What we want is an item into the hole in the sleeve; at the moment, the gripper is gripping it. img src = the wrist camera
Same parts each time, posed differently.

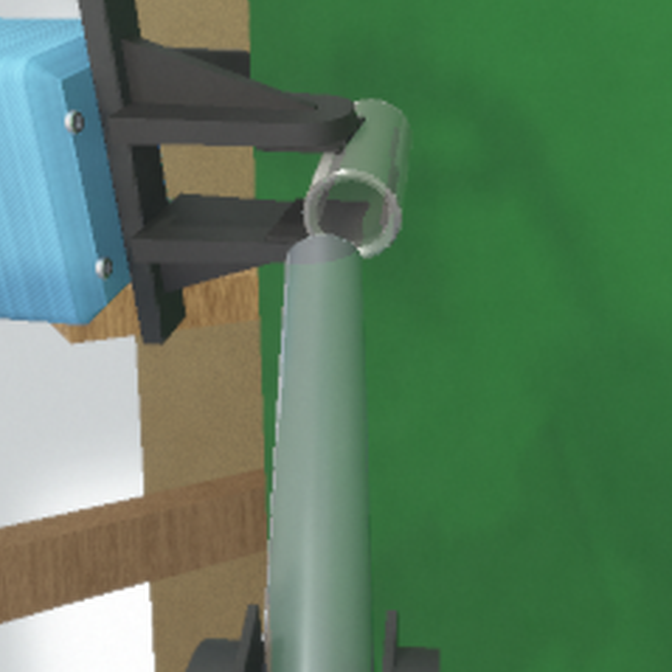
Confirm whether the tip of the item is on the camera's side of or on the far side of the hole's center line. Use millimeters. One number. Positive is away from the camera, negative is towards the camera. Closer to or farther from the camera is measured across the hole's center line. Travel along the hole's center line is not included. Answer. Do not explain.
-2.2
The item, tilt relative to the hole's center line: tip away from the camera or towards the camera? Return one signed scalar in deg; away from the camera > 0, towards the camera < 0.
-15.7
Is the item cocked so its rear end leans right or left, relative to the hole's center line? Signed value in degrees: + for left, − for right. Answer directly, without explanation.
-10.6
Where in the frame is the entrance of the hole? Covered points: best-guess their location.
(352, 217)
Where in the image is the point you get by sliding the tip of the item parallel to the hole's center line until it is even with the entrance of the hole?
(341, 204)

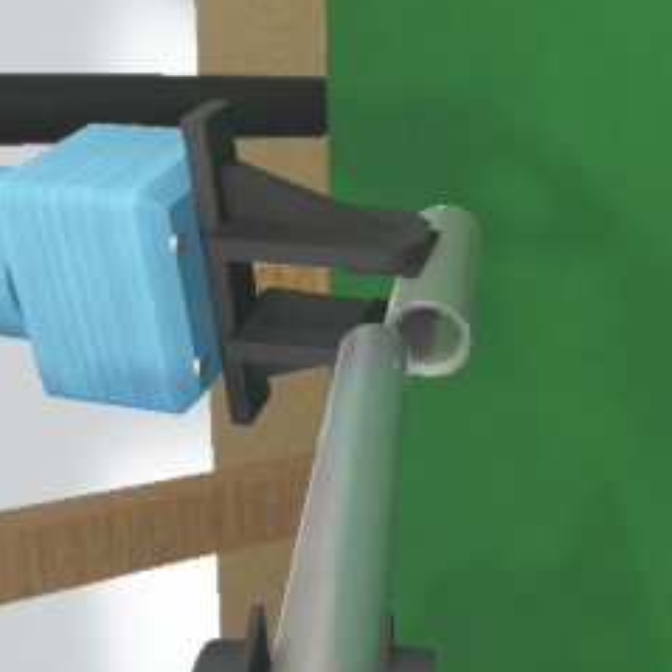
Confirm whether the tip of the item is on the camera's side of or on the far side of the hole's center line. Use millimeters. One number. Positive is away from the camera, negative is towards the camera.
-11.2
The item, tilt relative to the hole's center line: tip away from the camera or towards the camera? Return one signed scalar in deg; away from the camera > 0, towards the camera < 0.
2.6
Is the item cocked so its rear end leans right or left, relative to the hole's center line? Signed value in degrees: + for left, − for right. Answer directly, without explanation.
-4.0
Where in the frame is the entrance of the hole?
(426, 340)
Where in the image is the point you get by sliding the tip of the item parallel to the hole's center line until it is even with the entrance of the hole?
(392, 288)

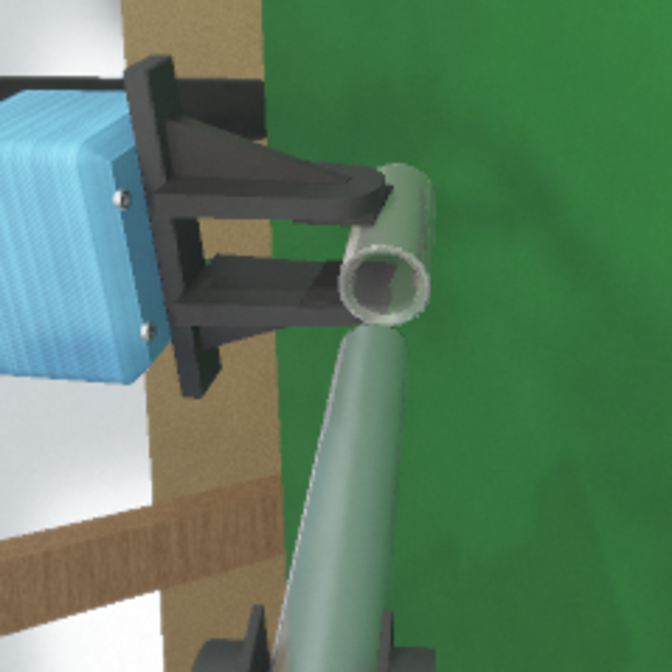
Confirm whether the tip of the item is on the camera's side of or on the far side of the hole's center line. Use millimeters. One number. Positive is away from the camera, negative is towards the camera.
0.0
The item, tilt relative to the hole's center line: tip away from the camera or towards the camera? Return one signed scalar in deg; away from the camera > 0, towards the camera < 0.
0.0
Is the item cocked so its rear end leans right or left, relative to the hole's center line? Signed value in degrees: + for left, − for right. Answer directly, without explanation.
0.0
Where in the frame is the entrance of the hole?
(384, 287)
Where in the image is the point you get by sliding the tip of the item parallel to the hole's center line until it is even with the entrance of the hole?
(384, 287)

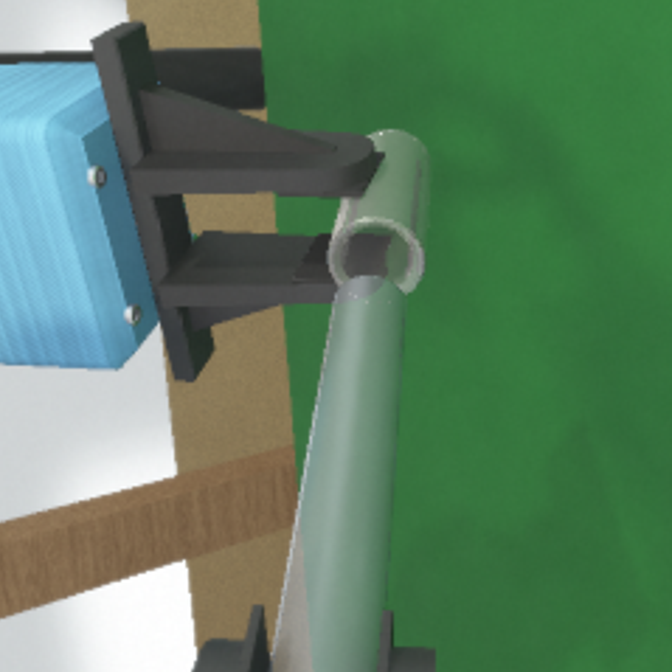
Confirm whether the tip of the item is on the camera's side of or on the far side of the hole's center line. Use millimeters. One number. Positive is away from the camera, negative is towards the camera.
-2.3
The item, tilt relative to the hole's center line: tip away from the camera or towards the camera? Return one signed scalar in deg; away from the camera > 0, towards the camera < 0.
-7.0
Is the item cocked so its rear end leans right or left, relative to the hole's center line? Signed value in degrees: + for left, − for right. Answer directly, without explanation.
-1.4
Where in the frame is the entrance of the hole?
(376, 262)
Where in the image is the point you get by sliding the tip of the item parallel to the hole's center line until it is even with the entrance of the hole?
(378, 252)

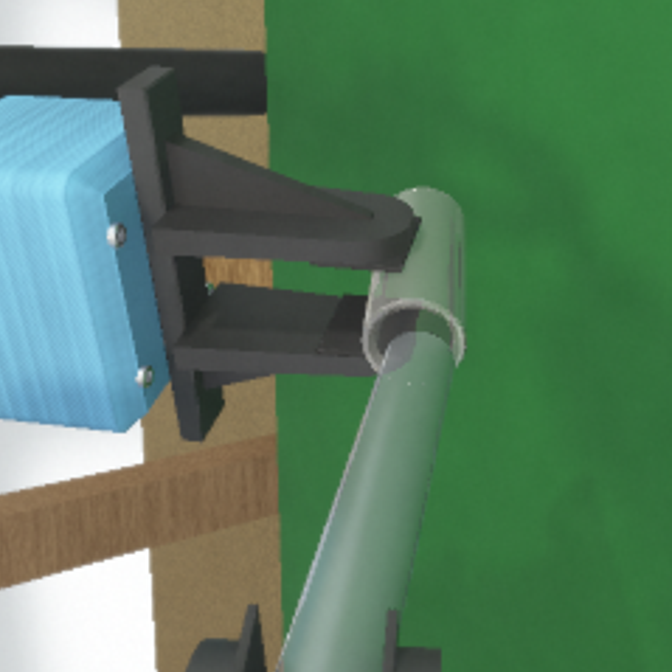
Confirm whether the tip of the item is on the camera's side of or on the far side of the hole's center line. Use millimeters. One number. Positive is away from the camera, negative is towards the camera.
2.1
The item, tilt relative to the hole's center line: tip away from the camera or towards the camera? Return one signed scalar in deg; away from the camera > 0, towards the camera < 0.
3.6
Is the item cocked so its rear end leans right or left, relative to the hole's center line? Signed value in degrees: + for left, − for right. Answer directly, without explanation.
6.5
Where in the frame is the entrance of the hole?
(414, 344)
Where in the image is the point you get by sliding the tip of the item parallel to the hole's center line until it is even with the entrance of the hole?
(420, 353)

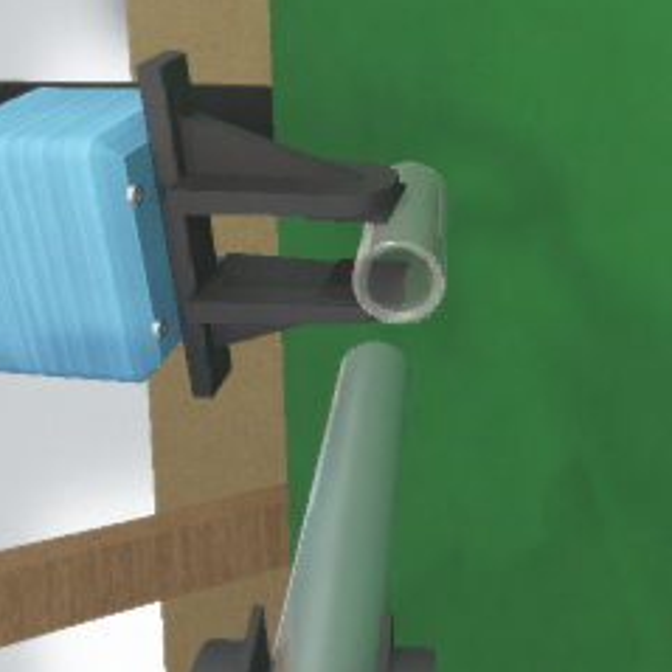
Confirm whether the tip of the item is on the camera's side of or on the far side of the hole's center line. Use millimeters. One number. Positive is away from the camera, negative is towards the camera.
6.1
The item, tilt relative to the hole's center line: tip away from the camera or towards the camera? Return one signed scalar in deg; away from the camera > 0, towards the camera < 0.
2.7
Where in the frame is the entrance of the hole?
(398, 284)
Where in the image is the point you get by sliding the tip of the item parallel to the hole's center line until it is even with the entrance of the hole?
(385, 307)
